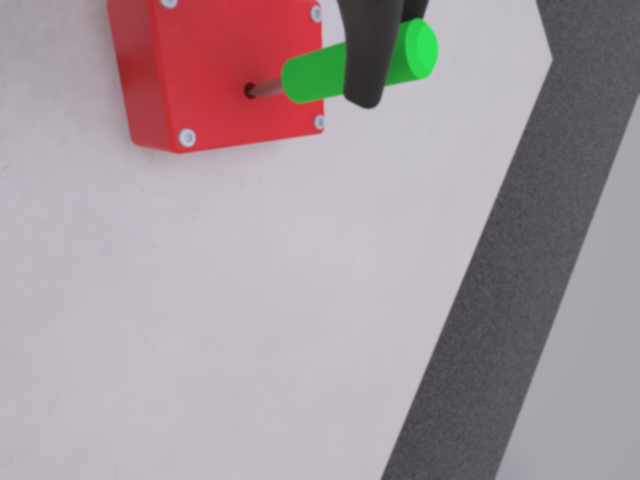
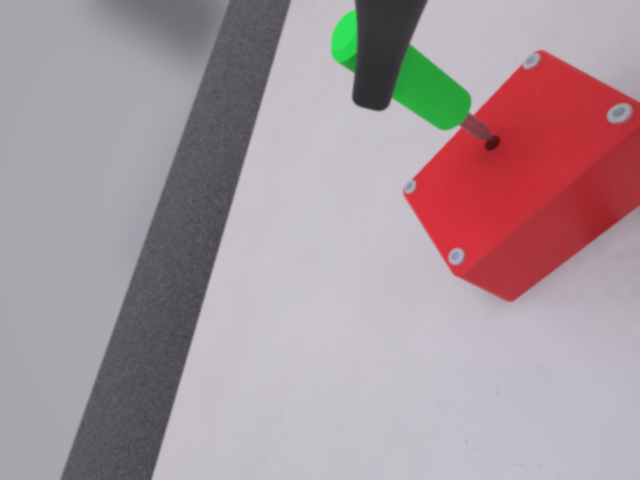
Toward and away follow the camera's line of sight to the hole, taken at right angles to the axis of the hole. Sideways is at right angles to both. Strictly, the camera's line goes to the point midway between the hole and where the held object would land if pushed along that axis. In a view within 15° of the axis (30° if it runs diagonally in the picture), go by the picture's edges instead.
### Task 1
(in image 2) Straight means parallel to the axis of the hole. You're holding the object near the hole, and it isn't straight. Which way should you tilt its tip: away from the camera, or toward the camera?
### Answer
toward

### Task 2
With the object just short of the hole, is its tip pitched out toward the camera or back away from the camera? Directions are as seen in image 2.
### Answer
Back away from the camera

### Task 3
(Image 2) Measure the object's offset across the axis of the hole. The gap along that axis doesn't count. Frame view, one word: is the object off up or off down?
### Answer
up

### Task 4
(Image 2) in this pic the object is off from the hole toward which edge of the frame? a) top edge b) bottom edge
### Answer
a

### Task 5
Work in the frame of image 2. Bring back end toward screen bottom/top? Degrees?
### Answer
Toward screen top, 3°

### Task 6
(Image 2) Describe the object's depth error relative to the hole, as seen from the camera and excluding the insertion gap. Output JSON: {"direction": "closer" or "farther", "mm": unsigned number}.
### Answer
{"direction": "farther", "mm": 1}
